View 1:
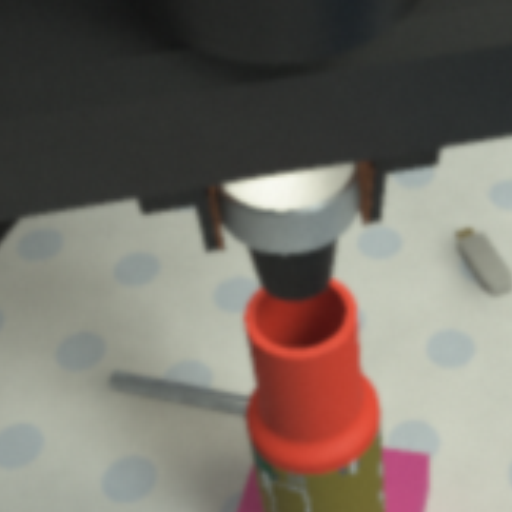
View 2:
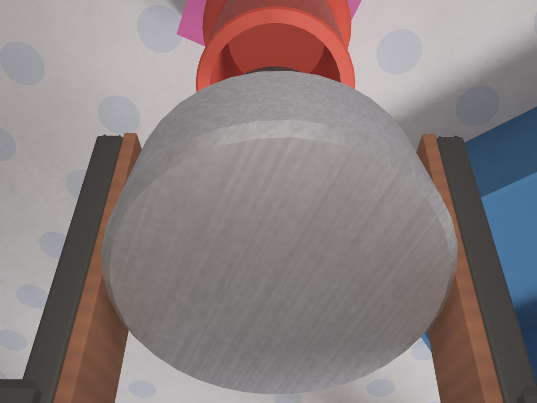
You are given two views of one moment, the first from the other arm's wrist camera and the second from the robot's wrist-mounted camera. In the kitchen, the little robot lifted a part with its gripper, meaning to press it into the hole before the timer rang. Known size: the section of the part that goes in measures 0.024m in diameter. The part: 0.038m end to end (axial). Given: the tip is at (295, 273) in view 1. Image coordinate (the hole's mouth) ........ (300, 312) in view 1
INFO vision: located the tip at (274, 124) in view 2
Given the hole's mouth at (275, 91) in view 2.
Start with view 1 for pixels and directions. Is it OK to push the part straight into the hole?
Yes. It's lined up and straight, so slide it straight in.
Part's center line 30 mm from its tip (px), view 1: (287, 187)
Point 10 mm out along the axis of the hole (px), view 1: (297, 287)
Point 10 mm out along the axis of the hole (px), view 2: (274, 111)
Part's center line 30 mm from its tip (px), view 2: (277, 237)
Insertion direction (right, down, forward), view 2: [0.02, -0.54, 0.84]
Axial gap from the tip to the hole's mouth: 15.3 mm
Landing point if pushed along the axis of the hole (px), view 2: (274, 91)
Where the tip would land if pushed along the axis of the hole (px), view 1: (300, 312)
